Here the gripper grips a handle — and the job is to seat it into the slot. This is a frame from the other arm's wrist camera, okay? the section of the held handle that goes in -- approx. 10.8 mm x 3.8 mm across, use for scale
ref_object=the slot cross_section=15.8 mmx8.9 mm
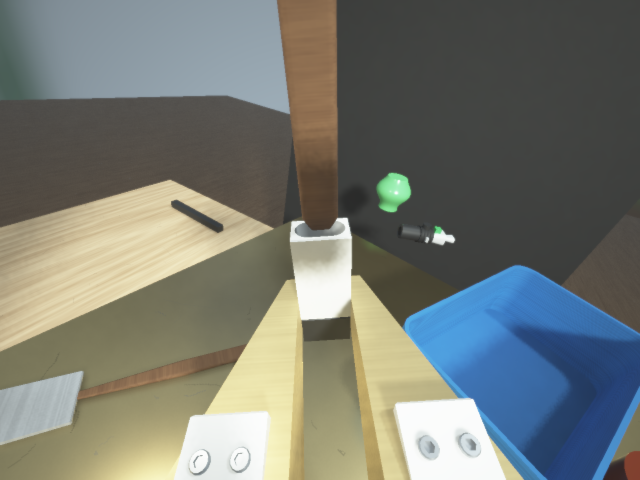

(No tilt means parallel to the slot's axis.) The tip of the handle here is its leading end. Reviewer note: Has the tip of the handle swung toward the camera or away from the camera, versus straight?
The tip has swung 7° away from the camera.
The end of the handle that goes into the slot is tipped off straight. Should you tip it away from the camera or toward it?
toward
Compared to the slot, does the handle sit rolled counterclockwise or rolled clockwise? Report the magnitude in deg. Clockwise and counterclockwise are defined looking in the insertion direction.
0 degrees
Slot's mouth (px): [320, 228]
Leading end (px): [320, 227]
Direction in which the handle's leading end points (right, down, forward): [0.05, 0.74, 0.67]
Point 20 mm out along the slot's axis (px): [315, 166]
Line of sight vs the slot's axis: 57 degrees
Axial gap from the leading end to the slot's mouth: 0.2 mm
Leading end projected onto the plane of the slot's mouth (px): [320, 228]
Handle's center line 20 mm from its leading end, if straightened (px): [316, 165]
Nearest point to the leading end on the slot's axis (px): [319, 227]
